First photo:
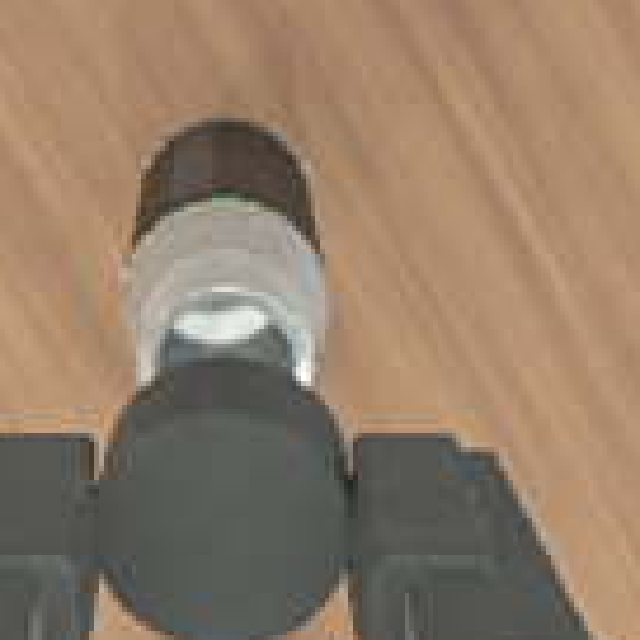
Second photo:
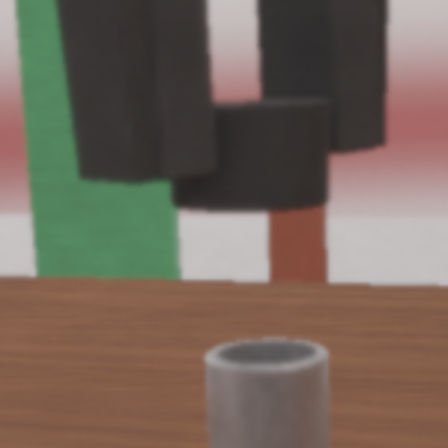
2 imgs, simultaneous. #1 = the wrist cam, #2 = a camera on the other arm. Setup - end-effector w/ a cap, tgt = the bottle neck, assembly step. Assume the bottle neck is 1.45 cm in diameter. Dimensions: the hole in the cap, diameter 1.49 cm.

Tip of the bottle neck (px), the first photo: (225, 371)
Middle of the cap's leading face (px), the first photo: (227, 468)
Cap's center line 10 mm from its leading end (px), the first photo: (221, 525)
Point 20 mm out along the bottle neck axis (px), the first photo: (225, 461)
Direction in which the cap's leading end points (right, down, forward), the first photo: [0.04, -0.34, 0.94]
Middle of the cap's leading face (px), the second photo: (250, 204)
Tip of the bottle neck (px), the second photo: (266, 352)
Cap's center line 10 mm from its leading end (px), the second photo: (248, 115)
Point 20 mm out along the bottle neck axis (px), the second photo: (260, 180)
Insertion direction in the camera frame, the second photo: [0.04, 0.96, 0.28]
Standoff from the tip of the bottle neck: 17.2 mm
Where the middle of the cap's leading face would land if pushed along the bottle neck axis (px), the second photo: (255, 350)
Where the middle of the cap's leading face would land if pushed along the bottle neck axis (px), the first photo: (226, 390)
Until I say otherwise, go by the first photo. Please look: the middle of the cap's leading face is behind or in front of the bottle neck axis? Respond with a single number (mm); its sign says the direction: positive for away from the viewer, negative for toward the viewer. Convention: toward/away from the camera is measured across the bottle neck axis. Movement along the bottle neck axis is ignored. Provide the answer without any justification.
1.7
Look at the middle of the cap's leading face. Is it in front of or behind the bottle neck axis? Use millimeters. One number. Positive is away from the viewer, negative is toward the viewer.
1.7
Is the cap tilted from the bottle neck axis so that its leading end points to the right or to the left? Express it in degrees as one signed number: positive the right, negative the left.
2
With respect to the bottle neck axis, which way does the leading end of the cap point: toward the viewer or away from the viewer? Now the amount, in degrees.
1° toward
